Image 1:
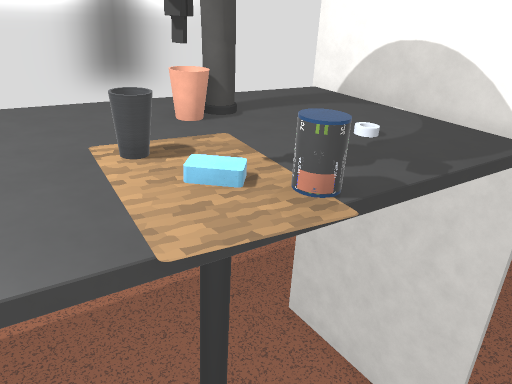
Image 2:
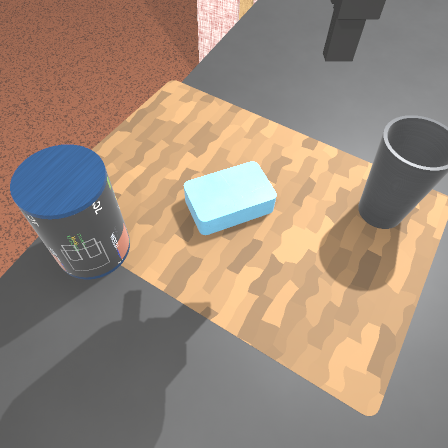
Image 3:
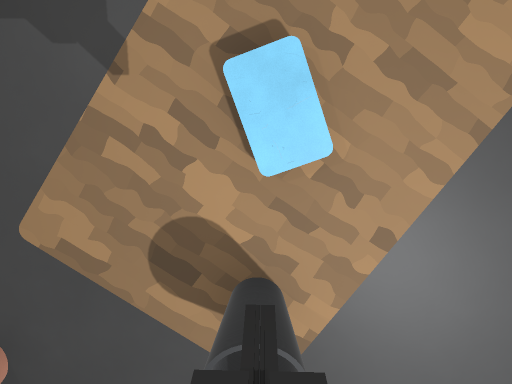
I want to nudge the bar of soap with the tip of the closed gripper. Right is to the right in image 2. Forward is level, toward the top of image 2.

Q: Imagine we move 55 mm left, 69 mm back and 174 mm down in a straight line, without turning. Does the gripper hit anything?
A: No
